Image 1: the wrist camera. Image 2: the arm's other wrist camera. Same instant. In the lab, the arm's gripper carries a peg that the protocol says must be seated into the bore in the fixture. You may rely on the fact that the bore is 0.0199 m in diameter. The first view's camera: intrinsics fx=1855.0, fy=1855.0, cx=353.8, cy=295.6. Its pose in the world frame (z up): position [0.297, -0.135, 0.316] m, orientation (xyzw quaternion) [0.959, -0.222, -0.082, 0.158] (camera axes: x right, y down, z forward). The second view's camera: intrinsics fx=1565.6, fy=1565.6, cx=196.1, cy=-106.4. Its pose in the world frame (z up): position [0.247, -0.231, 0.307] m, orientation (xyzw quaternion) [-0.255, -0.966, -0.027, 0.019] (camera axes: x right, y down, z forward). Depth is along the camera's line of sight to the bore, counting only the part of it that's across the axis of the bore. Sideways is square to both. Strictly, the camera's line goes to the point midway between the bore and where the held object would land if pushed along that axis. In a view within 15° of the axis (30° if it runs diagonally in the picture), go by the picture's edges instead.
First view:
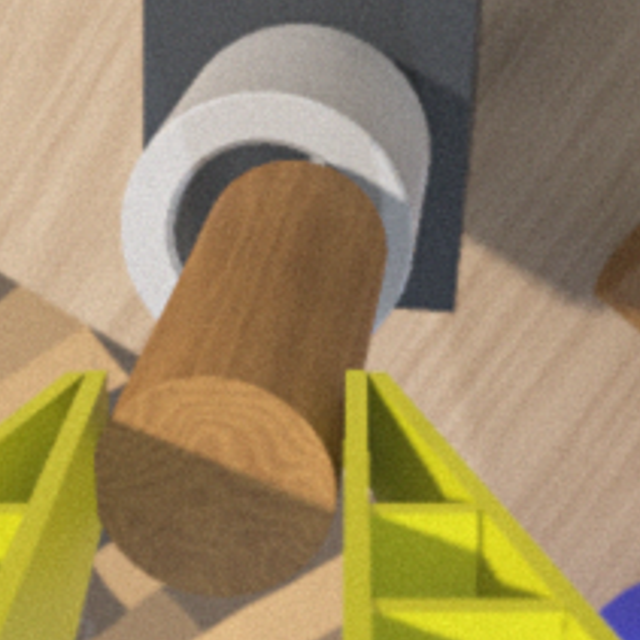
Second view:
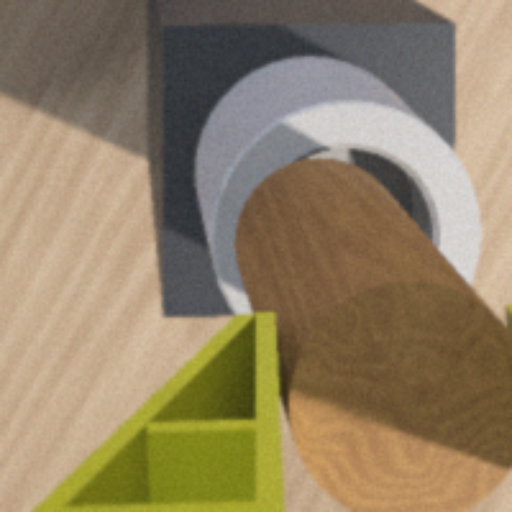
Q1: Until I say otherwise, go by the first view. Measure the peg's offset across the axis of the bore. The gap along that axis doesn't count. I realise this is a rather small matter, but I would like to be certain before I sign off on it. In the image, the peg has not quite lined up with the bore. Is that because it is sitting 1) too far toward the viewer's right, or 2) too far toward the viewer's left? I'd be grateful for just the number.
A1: 1

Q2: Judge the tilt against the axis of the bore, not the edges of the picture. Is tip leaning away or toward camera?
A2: toward

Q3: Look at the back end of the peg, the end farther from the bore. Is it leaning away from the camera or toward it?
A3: Away
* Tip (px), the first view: [296, 247]
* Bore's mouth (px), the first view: [265, 236]
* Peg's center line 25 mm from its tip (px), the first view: [263, 343]
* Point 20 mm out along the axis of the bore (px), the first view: [238, 302]
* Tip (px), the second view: [319, 242]
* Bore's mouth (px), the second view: [346, 236]
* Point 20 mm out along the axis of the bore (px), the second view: [376, 289]
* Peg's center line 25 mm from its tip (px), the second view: [354, 303]
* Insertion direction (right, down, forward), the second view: [-0.05, -0.04, 1.00]
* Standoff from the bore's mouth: 2.6 mm
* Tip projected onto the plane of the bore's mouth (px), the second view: [316, 236]
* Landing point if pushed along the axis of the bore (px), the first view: [299, 239]
